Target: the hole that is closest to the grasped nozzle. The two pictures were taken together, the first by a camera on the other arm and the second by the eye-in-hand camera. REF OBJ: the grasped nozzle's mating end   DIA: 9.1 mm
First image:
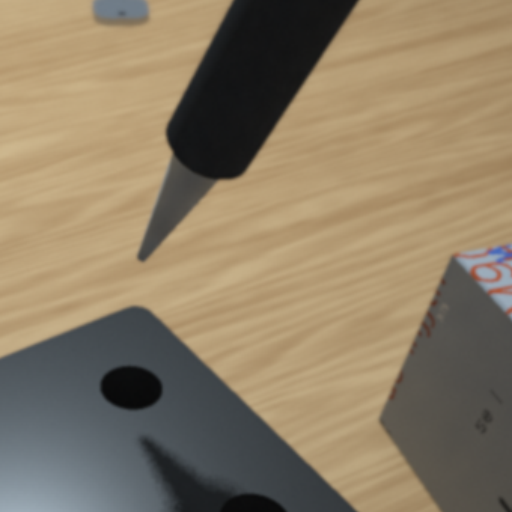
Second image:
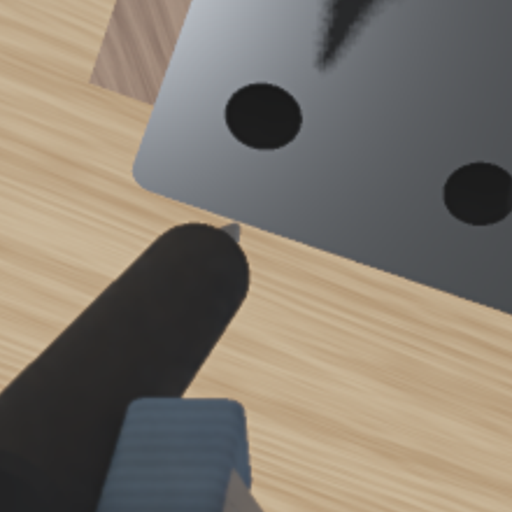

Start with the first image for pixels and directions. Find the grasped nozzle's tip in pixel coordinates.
[141, 257]
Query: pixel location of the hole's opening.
[131, 387]
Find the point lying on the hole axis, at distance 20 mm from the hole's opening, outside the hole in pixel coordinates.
[140, 309]
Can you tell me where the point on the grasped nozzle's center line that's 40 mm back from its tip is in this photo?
[260, 57]
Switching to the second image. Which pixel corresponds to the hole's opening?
[263, 116]
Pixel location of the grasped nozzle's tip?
[234, 228]
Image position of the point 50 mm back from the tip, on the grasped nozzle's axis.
[145, 337]
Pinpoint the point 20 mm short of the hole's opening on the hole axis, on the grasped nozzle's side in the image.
[246, 182]
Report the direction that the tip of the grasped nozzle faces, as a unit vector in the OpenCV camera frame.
[0.03, -0.14, 0.99]
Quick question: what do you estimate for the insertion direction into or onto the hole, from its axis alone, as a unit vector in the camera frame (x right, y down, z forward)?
[0.00, -0.47, 0.88]
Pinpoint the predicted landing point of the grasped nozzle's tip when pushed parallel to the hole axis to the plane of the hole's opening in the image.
[261, 123]
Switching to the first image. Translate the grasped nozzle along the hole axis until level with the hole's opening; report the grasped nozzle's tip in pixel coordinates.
[127, 383]
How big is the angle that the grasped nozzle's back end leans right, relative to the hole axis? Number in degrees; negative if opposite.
18
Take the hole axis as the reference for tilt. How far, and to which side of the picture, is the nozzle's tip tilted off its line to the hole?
18° to the left
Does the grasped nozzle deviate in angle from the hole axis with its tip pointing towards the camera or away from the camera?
away
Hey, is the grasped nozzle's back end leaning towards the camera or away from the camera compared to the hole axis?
towards
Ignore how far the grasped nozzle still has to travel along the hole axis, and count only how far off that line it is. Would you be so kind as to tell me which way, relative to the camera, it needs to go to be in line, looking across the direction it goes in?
Toward the camera
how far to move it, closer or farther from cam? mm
closer, 0.9 mm
